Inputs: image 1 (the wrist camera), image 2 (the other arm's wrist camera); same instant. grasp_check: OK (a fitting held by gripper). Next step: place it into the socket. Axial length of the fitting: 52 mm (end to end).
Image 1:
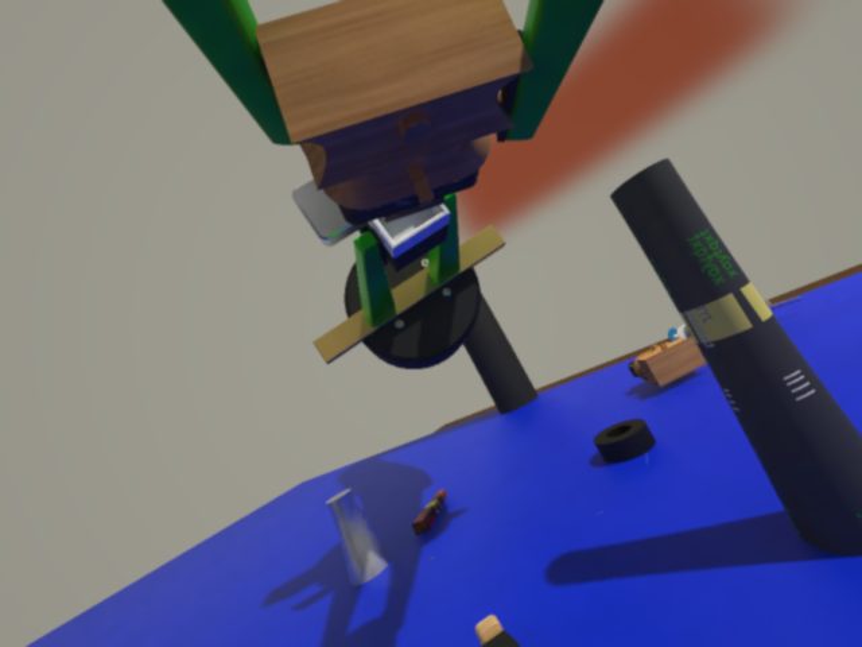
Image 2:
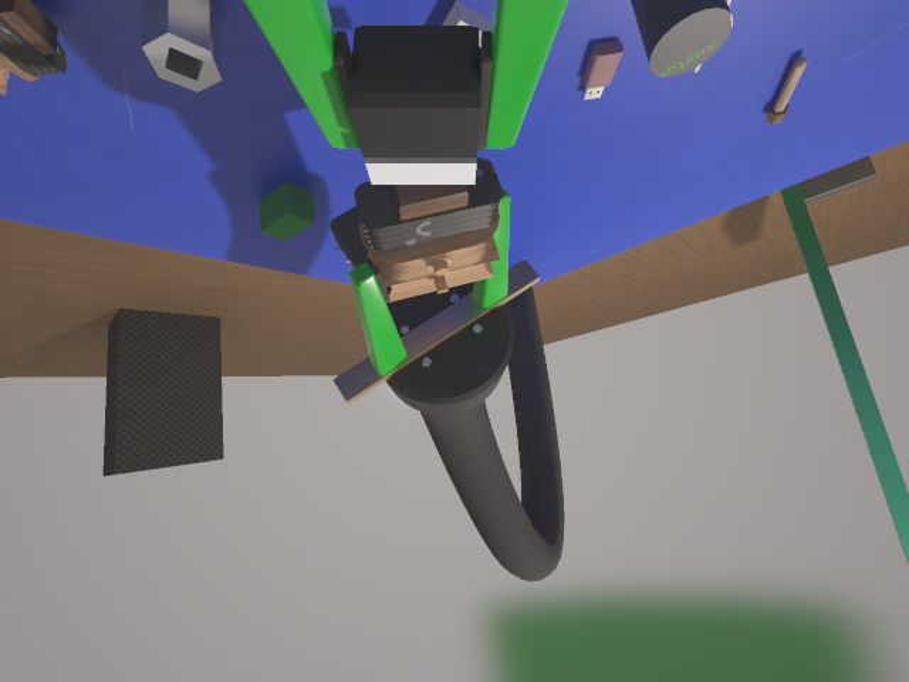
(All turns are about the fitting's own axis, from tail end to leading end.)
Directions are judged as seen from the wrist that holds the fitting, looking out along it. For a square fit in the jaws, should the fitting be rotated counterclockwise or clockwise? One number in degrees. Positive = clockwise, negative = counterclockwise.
19
